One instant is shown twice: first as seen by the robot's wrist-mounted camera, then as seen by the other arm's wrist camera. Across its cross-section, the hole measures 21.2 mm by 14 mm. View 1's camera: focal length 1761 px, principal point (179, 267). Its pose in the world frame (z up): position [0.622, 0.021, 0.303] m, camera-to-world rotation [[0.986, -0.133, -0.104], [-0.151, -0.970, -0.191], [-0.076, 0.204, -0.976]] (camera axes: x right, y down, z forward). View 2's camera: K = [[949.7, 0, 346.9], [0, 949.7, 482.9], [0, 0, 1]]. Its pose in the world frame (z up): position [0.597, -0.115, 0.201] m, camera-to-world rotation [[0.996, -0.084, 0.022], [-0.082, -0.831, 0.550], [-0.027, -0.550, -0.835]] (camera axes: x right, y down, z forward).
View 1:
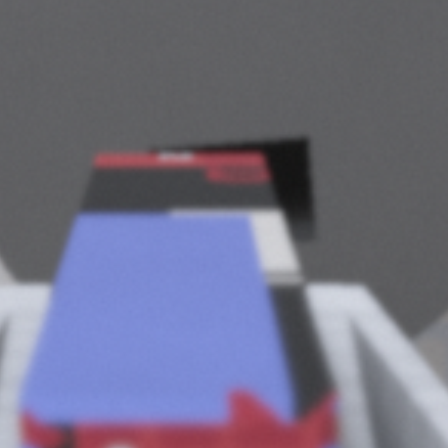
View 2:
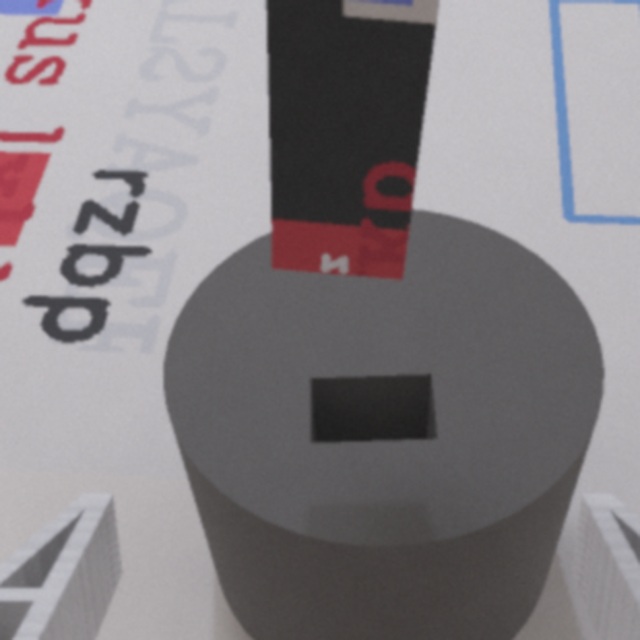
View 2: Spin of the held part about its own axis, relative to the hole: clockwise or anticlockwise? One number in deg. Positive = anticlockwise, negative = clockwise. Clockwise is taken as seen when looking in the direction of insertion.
-5.2
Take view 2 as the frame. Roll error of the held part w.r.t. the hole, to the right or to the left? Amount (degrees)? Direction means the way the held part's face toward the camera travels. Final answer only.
Left, 5.2 degrees
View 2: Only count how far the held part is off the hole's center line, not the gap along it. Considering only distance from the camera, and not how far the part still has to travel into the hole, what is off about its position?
It is too far from the camera
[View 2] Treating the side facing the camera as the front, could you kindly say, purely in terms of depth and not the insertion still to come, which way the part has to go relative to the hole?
Toward the front
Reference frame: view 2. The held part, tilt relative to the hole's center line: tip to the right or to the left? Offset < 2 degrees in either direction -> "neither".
Left
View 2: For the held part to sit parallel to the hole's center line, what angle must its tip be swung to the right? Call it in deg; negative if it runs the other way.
4.3
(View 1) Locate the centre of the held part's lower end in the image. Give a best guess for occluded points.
(179, 202)
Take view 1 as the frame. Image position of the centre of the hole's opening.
(233, 195)
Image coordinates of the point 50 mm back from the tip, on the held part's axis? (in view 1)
(179, 296)
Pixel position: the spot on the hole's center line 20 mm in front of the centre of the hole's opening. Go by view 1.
(225, 222)
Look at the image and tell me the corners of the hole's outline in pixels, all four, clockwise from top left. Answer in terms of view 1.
(148, 149), (309, 136), (317, 241), (158, 253)
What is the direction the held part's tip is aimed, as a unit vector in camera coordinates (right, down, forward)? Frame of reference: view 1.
[0.00, -0.20, 0.98]
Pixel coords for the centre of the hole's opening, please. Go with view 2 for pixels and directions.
(372, 407)
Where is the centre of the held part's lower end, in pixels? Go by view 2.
(340, 252)
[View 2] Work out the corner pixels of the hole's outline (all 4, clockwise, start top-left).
(310, 378), (431, 374), (437, 439), (310, 443)
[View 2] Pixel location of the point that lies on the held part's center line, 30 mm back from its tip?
(350, 64)
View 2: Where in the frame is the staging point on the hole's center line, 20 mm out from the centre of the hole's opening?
(371, 327)
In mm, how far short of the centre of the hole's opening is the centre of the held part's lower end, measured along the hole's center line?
31.0 mm
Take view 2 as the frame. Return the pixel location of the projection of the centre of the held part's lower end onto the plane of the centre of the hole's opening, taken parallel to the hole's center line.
(346, 387)
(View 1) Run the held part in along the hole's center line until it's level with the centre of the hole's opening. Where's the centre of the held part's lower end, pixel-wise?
(197, 162)
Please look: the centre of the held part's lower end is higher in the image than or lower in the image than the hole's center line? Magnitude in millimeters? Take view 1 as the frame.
Higher, 4.3 mm
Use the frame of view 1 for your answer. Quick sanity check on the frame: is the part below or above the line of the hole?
Above
